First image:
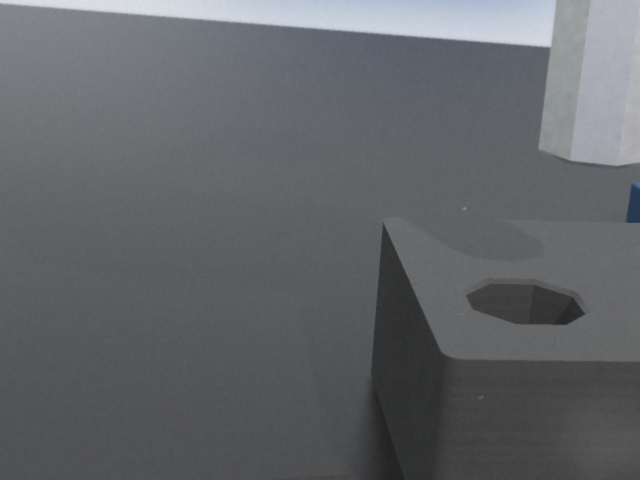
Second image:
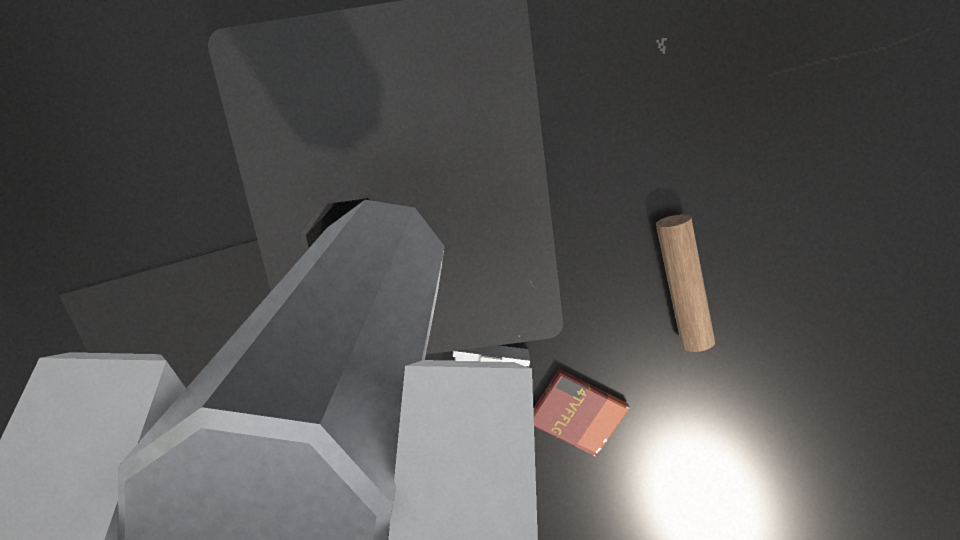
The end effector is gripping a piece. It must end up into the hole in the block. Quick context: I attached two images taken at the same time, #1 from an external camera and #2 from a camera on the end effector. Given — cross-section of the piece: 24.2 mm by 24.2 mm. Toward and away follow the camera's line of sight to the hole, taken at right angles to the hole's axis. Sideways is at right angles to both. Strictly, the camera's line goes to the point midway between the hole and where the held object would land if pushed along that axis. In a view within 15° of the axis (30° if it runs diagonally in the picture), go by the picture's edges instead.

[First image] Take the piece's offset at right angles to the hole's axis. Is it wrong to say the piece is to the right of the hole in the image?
No
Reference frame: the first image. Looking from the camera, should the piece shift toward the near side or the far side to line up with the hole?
Near side
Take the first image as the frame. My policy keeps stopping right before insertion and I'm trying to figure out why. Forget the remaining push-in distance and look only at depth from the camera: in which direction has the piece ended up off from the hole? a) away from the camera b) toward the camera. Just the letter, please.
a
